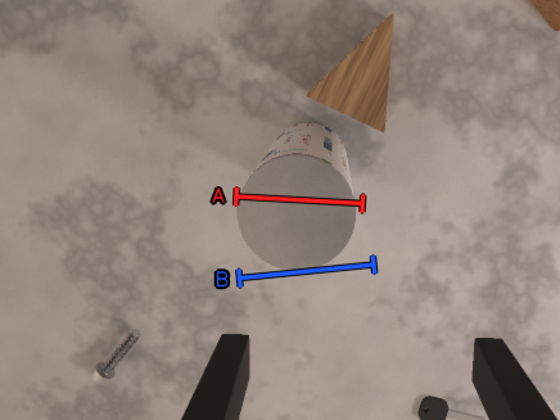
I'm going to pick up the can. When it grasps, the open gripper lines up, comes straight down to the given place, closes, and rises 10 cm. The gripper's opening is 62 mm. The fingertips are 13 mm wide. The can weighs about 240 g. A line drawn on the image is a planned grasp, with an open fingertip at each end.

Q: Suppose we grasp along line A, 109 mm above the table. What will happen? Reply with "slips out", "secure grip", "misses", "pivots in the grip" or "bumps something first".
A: secure grip
